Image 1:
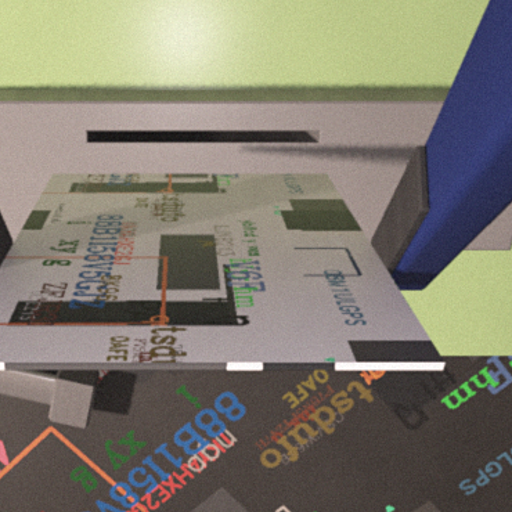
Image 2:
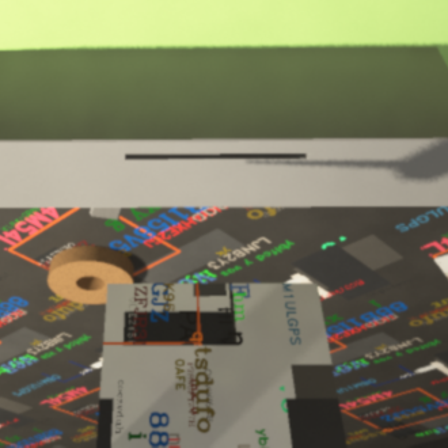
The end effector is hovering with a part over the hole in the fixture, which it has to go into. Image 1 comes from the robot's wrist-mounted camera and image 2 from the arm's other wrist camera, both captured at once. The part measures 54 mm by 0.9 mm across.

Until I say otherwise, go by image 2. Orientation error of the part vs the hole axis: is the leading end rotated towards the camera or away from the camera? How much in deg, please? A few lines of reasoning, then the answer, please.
If it were straight, the part would be seen about 62° from end-on
It's seen about 67° from end-on
Its tail end leans 67 - 62 = 5° away from the camera, so its leading end points towards the camera
So: 5° towards
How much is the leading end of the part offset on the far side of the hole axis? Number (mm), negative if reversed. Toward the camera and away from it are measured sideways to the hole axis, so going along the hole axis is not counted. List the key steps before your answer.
Leading end at (211, 283), hole at (216, 156)
Gap along the axis ≈ 39.2 mm
Pushed straight in, it lands at (204, 163)
Its miss has a component of 5.5 px away from the camera
Scale that way ≈ 2.07 px/mm
Offset = 5.5 / 2.07 = 2.7 mm
So: 2.7
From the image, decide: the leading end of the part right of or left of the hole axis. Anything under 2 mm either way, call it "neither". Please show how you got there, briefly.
Leading end at (211, 283), hole at (216, 156)
Gap along the axis ≈ 39.2 mm
Pushed straight in, it lands at (204, 163)
Its miss has a component of 12.3 px left
Scale that way ≈ 3.26 px/mm
Offset = 12.3 / 3.26 = 3.8 mm
So: Left
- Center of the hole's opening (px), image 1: (203, 136)
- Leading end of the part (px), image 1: (189, 175)
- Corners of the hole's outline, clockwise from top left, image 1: (86, 130), (320, 130), (319, 142), (87, 142)
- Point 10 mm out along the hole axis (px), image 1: (204, 141)
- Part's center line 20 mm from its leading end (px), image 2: (216, 367)
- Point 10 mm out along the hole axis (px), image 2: (218, 183)
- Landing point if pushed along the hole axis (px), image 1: (188, 150)
